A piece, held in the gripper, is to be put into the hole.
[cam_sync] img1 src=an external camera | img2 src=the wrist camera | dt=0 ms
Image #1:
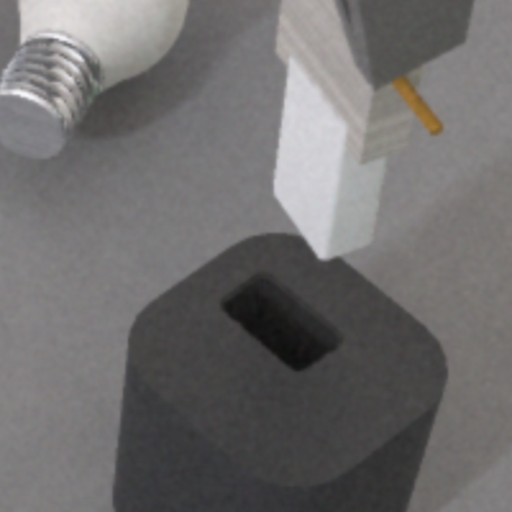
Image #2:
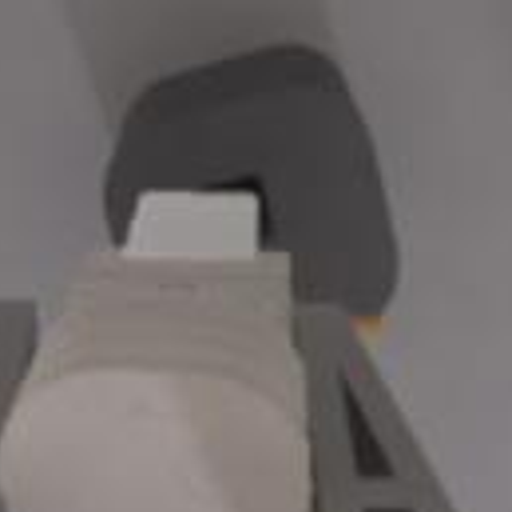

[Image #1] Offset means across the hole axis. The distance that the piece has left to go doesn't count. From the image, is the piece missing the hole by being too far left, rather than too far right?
No
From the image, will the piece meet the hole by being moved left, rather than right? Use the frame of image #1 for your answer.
Yes
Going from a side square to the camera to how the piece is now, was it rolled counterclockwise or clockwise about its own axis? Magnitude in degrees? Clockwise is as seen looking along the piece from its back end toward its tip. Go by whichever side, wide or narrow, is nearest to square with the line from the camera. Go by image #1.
counterclockwise, 35 degrees
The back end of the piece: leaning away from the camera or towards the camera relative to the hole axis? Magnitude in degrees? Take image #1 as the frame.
away, 1 degree
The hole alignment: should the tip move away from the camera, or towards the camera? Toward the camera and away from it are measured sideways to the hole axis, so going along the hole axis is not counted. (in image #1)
towards
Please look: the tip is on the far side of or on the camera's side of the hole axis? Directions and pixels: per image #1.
far side
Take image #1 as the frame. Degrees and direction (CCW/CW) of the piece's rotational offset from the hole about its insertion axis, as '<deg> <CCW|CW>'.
17 CW
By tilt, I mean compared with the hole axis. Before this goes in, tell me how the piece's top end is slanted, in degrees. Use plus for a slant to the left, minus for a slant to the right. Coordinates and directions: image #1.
+2°
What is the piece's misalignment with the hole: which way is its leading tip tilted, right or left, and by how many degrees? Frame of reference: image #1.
Right, 2 degrees
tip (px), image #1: (321, 218)
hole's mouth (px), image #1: (281, 321)
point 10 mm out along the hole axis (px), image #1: (291, 270)
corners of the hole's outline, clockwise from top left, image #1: (219, 304), (264, 272), (344, 338), (298, 371)
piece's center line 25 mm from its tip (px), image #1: (345, 66)
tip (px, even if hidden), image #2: (198, 222)
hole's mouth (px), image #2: (212, 219)
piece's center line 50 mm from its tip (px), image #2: (167, 398)
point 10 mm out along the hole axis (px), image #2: (212, 242)
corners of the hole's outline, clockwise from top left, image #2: (149, 204), (258, 173), (275, 234), (167, 264)
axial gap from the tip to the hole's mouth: 16 mm
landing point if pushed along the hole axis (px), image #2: (200, 187)
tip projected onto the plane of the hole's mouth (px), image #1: (303, 302)
